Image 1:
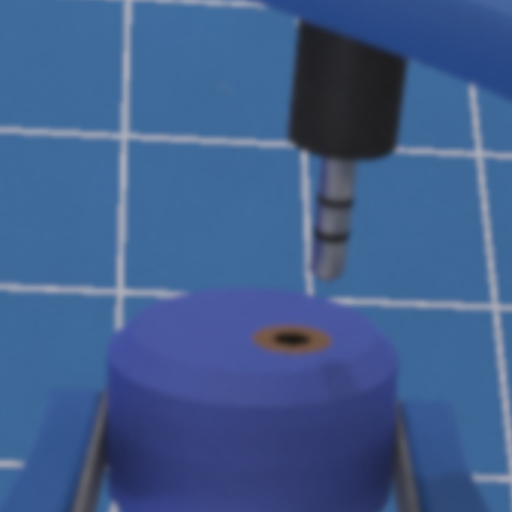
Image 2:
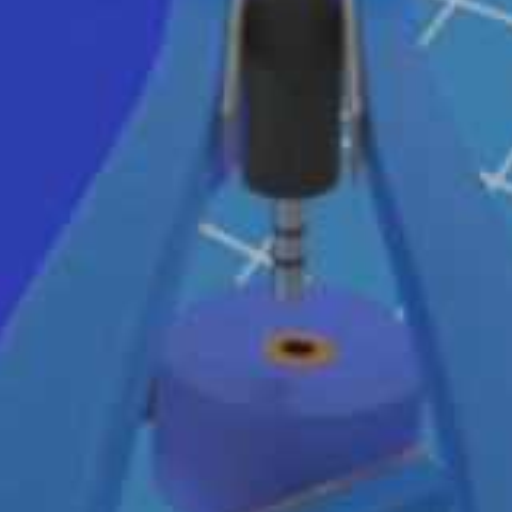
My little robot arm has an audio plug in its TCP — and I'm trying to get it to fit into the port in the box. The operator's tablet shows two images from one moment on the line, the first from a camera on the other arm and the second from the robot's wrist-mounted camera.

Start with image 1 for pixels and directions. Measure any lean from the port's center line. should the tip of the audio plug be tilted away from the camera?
no

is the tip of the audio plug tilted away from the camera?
yes

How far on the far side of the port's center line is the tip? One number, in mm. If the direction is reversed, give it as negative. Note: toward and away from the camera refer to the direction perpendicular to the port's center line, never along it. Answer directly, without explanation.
-4.7

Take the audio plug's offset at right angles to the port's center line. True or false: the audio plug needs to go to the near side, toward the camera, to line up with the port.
False

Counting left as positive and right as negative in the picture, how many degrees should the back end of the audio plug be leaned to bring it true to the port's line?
3°

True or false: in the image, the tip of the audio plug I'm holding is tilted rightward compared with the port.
False
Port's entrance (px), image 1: (291, 339)
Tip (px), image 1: (326, 275)
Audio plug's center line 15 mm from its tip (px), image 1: (343, 129)
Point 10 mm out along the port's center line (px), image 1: (295, 244)
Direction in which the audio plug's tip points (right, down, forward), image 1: [-0.09, 0.89, 0.44]
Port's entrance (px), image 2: (298, 348)
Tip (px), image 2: (288, 295)
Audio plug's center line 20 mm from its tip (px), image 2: (291, 121)
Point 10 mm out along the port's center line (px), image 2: (306, 261)
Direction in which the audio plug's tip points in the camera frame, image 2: [-0.02, 0.95, 0.31]
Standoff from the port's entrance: 8.5 mm
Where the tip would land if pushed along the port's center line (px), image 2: (282, 370)
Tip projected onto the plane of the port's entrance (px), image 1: (322, 357)

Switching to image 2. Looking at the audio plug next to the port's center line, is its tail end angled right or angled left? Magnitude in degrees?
4 degrees left

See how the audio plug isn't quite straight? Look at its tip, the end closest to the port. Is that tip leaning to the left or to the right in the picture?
Right
